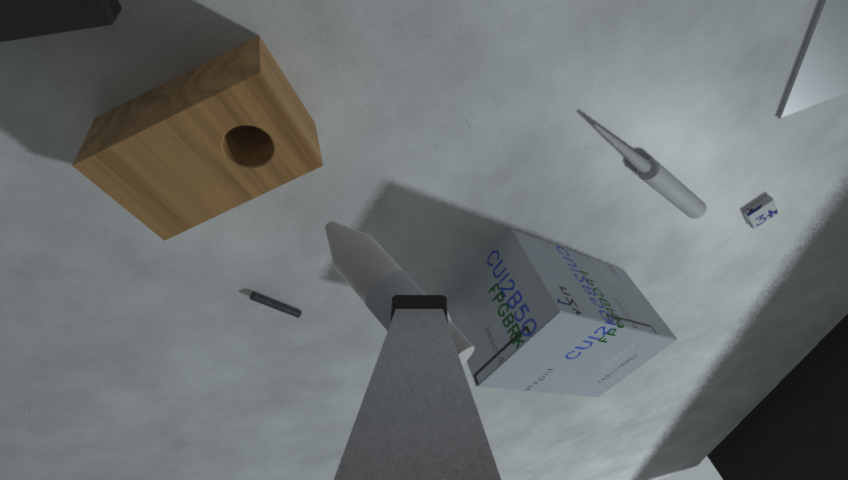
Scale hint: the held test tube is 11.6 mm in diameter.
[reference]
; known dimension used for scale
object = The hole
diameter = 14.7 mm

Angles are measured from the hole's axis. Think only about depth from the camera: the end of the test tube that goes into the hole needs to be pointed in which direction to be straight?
Away from the camera
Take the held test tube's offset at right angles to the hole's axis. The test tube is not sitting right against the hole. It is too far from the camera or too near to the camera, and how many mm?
Too near to the camera, by 3.6 mm.
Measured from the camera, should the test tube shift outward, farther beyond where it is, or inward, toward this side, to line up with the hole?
Outward
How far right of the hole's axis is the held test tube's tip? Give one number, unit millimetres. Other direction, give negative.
19.8
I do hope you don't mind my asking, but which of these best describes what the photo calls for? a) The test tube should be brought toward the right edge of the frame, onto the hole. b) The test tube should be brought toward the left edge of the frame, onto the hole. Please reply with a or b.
b
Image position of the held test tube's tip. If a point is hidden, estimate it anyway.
[329, 225]
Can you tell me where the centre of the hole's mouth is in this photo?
[248, 147]
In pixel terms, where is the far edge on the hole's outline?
[251, 167]
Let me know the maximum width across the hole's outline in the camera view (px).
51 px
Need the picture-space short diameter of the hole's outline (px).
41 px
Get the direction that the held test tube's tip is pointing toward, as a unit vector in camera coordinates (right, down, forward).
[-0.64, -0.64, 0.42]
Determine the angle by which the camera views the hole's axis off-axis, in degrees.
32°
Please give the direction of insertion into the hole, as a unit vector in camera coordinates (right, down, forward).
[-0.26, -0.68, 0.69]
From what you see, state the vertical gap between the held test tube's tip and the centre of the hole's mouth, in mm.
42.9 mm
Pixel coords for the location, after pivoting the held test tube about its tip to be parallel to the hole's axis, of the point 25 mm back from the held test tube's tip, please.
[343, 303]
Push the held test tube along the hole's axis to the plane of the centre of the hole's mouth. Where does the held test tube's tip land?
[314, 135]
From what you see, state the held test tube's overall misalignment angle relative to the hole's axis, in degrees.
27°
